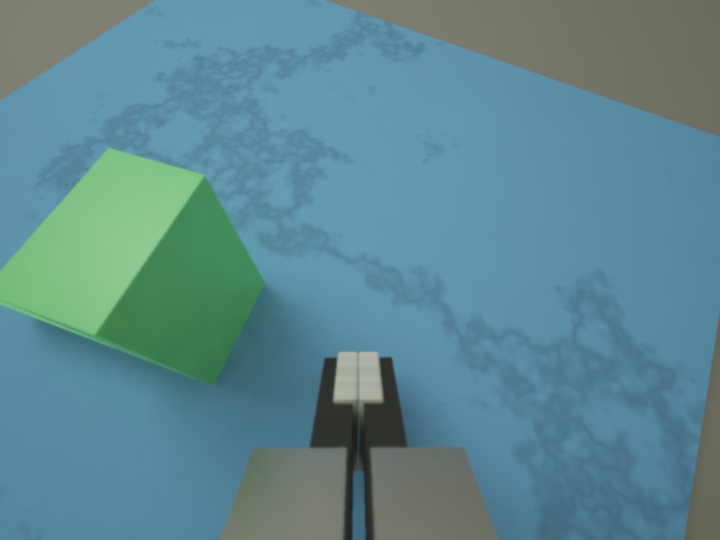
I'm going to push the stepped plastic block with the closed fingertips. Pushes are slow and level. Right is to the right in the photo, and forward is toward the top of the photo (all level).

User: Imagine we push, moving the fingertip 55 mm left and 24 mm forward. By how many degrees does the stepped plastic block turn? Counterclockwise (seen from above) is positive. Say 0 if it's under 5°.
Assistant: 0

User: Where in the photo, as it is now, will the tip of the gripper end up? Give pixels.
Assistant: (194, 311)

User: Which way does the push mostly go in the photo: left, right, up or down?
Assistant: left

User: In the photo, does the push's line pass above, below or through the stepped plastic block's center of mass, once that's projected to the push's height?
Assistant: Through it
